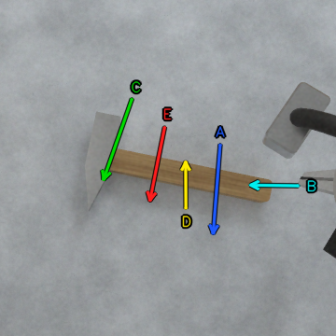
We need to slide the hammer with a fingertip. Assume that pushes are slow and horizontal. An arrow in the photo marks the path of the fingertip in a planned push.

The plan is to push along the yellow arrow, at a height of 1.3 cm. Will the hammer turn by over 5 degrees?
Yes.
